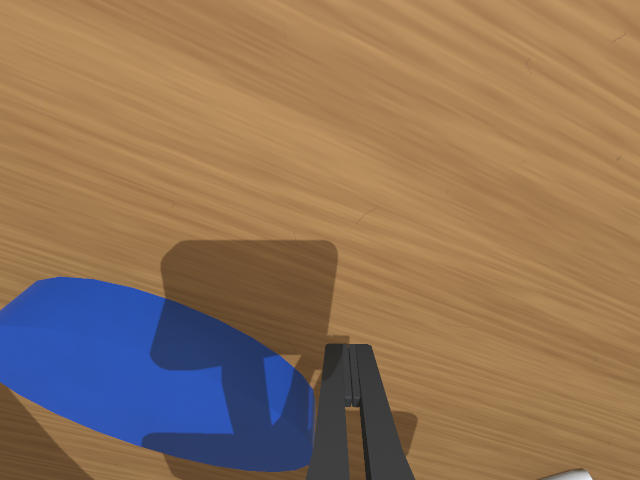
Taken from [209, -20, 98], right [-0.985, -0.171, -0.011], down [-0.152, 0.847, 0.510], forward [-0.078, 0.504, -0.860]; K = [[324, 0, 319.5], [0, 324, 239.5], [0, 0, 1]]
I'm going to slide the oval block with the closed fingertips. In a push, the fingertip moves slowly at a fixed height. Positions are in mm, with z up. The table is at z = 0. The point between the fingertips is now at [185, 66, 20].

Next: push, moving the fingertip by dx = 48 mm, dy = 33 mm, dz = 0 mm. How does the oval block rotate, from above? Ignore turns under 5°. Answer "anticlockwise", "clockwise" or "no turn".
no turn

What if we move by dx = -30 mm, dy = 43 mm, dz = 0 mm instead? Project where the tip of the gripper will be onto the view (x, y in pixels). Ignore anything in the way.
[395, 425]

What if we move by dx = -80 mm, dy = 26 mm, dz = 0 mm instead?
[528, 415]

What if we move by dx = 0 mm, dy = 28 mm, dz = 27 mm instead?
[334, 477]

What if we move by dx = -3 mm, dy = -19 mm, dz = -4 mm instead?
[369, 300]

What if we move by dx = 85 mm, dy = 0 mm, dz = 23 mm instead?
[40, 375]

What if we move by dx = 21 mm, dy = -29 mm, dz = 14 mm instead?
[295, 305]
